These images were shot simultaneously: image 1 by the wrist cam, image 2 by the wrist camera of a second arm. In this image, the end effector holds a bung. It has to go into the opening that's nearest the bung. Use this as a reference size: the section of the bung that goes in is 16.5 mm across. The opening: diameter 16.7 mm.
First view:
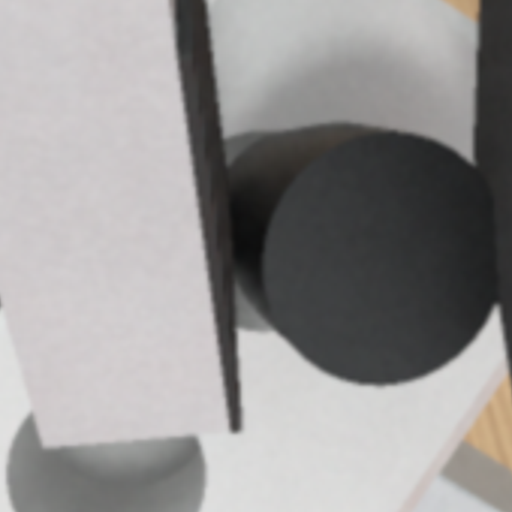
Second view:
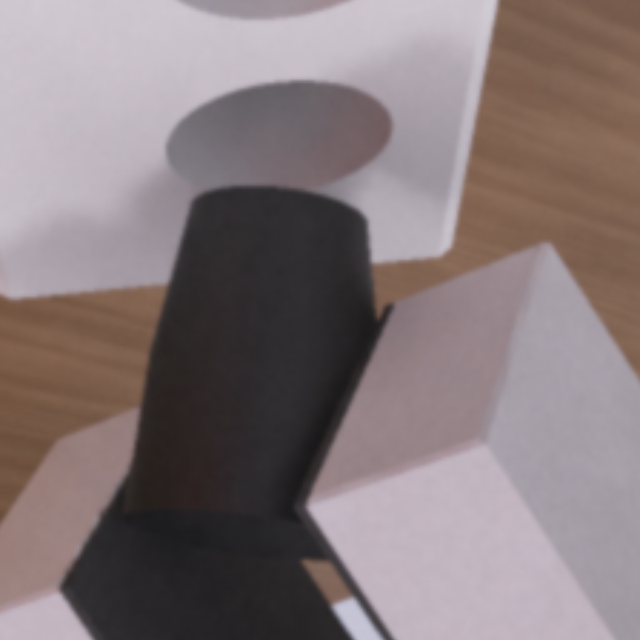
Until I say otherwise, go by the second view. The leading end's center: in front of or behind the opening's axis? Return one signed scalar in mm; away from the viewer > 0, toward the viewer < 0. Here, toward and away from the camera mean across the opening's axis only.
3.2

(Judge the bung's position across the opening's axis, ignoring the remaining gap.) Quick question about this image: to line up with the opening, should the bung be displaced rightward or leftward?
It should be displaced rightward.

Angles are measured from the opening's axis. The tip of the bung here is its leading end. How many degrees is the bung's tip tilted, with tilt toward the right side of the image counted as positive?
13°

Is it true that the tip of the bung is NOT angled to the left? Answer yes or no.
yes

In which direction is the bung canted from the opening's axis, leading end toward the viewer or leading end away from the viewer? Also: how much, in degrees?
Toward, 8°

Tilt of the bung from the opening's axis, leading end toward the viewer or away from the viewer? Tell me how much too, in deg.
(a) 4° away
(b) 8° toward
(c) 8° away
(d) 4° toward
b
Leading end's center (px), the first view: [293, 211]
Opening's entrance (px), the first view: [265, 232]
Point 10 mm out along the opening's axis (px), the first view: [265, 256]
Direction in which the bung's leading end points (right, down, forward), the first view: [-0.29, -0.18, 0.94]
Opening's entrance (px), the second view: [279, 141]
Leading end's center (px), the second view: [278, 215]
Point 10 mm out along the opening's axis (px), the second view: [298, 266]
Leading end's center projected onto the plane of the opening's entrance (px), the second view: [270, 163]
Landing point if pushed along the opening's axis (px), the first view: [292, 202]
